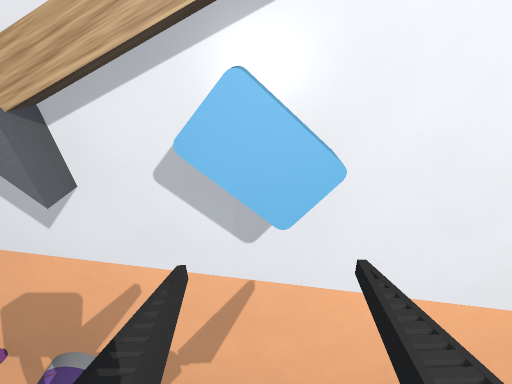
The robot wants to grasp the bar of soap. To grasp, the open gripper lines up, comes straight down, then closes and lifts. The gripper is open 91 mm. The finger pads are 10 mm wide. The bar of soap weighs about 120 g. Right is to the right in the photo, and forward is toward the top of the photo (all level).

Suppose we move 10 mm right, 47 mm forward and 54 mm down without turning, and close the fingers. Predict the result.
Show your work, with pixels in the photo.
Open fingertips: [213, 156] and [356, 150]
Their height above the table: 12 mm
Way in: a finger hits the bar of soap at [211, 171].
Answer: A finger hits the bar of soap on the way in.
